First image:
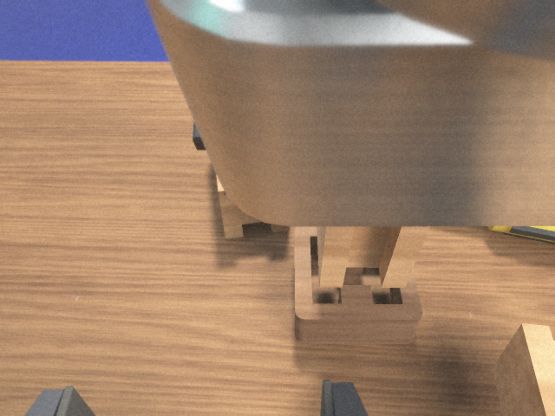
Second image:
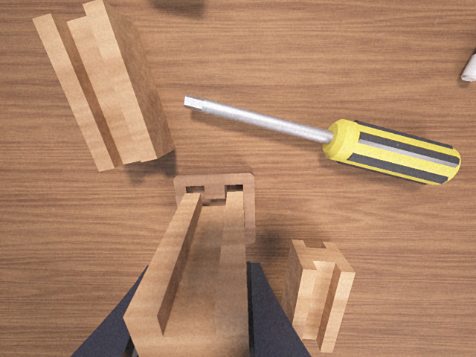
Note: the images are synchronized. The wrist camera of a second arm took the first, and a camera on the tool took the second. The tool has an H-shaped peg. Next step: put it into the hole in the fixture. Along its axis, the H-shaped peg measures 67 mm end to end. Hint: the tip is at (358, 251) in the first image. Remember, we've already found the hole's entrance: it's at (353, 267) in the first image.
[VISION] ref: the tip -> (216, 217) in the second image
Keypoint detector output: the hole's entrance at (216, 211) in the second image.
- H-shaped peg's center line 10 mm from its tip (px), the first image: (361, 236)
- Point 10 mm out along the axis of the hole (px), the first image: (355, 251)
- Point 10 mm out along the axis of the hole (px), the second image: (214, 219)
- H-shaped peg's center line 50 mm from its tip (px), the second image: (202, 297)
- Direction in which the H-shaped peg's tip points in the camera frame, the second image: [-0.01, -0.41, 0.91]
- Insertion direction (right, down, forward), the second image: [0.01, -0.31, 0.95]
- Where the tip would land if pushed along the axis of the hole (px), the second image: (218, 210)
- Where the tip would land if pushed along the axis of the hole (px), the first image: (355, 265)

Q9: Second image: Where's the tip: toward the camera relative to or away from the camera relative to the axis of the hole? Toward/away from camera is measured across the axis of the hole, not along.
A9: Toward

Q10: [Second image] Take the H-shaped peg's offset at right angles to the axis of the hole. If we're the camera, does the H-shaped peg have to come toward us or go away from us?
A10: away from us

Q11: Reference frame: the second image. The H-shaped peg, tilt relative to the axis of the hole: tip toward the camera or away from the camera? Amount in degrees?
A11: Toward, 6 degrees

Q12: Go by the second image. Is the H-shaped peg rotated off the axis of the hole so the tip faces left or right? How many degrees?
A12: Left, 2 degrees

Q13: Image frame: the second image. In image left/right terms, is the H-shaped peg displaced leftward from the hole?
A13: No

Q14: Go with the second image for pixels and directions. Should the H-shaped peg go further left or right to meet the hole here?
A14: left

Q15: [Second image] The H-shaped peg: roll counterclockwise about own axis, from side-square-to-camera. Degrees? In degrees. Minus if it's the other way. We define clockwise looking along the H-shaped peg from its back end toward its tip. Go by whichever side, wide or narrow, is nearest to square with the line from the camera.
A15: 13
